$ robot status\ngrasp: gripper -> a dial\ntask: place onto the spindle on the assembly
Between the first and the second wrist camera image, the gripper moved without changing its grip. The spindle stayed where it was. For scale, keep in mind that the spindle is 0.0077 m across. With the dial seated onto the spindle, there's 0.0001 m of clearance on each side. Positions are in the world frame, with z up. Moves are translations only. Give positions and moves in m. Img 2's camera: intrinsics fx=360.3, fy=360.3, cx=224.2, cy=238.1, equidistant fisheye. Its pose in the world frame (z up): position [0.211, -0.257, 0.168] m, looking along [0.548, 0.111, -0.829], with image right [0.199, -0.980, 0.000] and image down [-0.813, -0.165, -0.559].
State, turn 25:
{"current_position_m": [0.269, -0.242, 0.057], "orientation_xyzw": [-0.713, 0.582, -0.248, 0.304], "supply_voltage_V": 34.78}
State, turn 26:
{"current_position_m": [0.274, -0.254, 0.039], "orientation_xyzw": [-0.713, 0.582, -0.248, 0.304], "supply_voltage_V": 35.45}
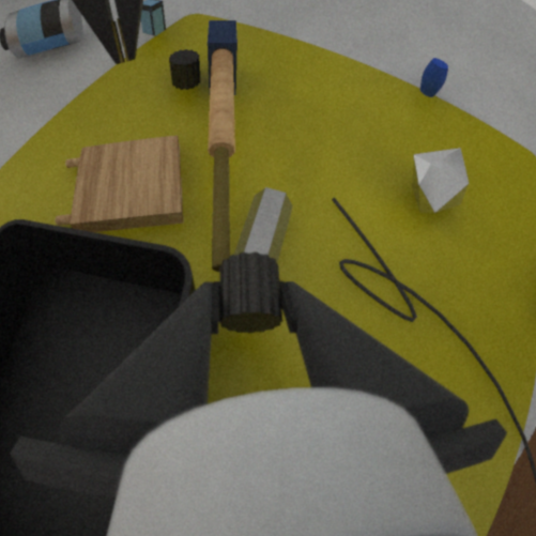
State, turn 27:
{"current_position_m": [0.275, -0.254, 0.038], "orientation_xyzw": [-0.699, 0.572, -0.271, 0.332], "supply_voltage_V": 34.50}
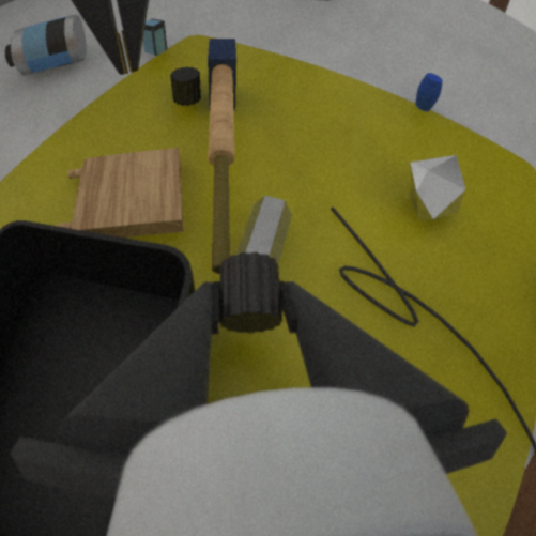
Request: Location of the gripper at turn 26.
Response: [0.274, -0.254, 0.039]
